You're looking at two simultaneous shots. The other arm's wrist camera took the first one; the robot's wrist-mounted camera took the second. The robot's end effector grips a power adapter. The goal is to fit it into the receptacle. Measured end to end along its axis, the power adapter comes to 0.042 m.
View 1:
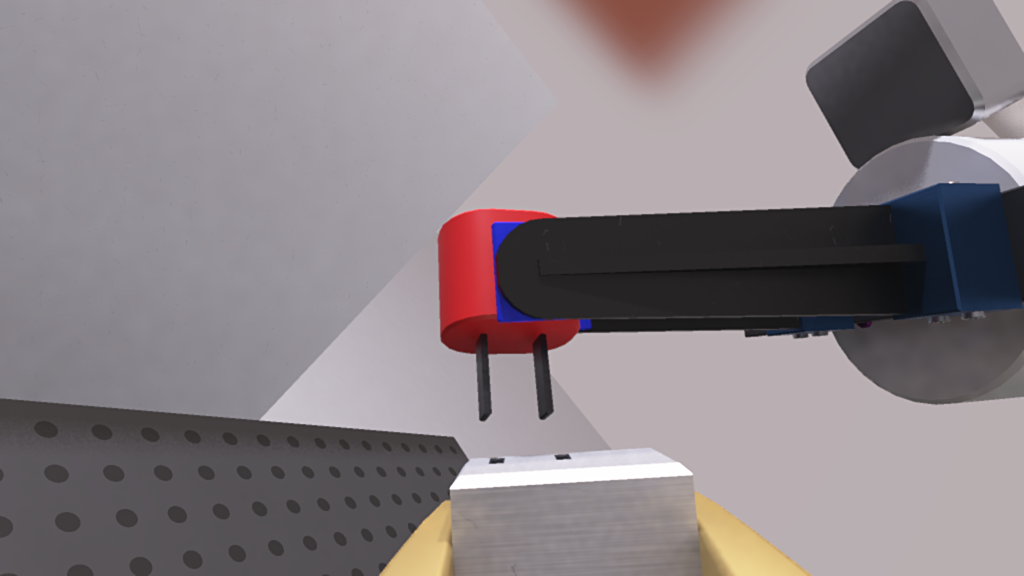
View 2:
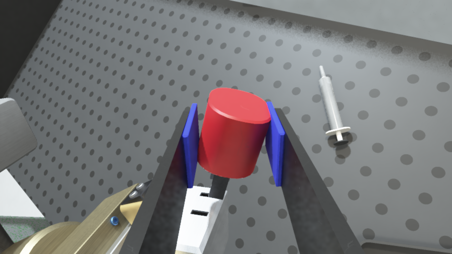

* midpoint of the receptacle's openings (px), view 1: (529, 459)
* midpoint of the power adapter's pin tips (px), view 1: (516, 417)
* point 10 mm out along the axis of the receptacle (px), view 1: (526, 406)
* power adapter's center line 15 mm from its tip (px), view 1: (511, 347)
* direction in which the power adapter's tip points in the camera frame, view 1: [0.07, 0.91, -0.40]
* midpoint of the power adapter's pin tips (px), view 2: (216, 188)
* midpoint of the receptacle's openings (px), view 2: (203, 203)
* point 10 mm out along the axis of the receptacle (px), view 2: (202, 185)
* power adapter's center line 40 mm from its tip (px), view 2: (238, 107)
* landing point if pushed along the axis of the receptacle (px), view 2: (216, 202)
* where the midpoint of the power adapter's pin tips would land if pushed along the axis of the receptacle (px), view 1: (518, 456)
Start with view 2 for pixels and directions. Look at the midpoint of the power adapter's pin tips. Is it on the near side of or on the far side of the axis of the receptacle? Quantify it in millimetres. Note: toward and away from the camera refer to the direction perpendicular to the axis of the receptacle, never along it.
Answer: 0 mm
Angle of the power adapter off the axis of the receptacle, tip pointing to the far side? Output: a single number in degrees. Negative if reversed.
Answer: +4
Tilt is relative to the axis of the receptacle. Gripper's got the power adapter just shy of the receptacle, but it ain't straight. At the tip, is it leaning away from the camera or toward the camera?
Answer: Away
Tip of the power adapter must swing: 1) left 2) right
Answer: 2
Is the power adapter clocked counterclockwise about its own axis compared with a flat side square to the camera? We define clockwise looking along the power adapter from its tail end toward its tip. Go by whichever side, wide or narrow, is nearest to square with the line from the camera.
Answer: yes
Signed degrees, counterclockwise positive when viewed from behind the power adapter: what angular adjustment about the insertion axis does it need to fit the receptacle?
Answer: -14
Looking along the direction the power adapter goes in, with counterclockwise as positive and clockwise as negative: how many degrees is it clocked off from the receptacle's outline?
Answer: 14°
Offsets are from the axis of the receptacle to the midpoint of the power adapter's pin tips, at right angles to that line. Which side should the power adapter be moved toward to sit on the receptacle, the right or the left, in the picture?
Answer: left
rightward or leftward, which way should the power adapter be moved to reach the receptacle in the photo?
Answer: leftward
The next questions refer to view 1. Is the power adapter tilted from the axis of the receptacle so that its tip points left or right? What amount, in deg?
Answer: right, 1°
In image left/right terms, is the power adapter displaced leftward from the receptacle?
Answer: Yes
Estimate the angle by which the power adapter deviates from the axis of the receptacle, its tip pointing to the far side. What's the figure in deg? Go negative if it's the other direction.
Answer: -15
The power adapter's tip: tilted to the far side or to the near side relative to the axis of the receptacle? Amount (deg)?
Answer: near side, 15°
